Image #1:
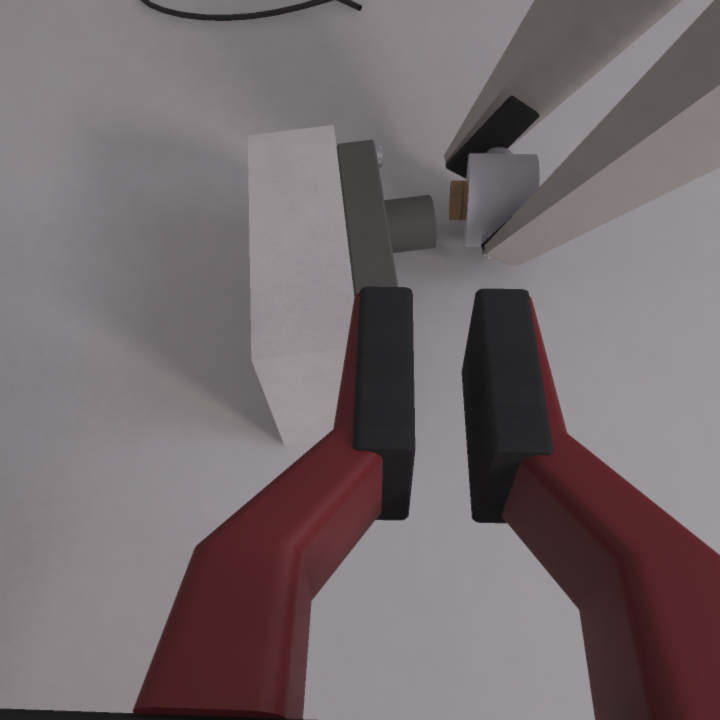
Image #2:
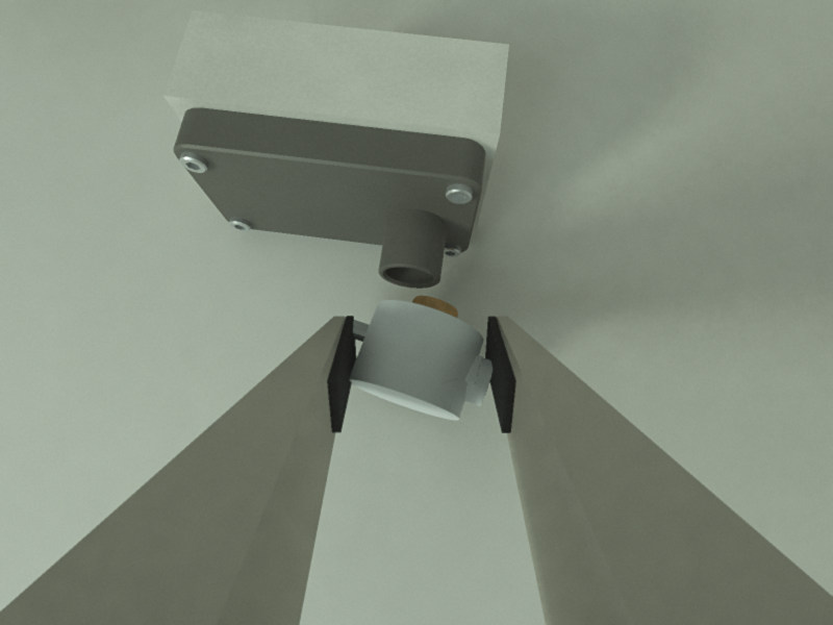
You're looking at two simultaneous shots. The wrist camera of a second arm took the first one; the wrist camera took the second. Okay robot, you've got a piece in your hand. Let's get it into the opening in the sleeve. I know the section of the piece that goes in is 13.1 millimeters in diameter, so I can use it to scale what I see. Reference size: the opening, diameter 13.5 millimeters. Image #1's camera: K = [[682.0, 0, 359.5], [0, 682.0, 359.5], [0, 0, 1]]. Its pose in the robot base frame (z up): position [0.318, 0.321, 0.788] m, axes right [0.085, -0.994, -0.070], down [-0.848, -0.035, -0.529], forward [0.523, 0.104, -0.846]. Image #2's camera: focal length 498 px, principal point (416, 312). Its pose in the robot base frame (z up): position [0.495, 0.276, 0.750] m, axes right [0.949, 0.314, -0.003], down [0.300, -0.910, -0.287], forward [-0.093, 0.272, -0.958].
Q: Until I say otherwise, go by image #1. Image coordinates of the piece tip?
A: (449, 200)
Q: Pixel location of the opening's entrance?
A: (432, 221)
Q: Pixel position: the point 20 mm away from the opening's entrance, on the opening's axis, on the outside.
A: (492, 214)
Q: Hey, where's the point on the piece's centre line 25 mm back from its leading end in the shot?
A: (525, 201)
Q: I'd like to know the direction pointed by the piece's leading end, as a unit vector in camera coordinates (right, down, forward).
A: [-0.99, -0.04, 0.11]
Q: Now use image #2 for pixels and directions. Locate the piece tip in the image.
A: (436, 305)
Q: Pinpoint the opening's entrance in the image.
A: (409, 277)
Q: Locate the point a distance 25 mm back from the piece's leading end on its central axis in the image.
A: (406, 391)
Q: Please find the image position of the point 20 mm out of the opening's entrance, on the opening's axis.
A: (398, 346)
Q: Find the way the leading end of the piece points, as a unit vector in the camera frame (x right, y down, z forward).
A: [0.32, -0.91, 0.27]
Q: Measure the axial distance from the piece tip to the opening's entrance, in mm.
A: 7 mm
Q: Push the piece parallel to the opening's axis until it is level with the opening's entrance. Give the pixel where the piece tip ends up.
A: (439, 281)
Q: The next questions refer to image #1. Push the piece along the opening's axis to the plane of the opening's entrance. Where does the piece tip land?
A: (428, 202)
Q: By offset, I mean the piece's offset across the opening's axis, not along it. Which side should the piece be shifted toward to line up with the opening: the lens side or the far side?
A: the lens side
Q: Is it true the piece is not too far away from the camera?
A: No
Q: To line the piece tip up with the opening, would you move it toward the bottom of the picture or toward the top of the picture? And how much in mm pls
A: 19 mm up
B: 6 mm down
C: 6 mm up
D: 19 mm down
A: B
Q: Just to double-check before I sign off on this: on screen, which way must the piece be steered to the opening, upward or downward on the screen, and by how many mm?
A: Downward, 6 mm
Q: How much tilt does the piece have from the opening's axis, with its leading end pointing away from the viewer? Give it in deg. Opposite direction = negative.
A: 8
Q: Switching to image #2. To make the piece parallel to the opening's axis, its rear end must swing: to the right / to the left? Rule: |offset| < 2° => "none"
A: Right
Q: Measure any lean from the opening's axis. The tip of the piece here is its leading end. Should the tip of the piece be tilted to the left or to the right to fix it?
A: The tip should be tilted to the left.
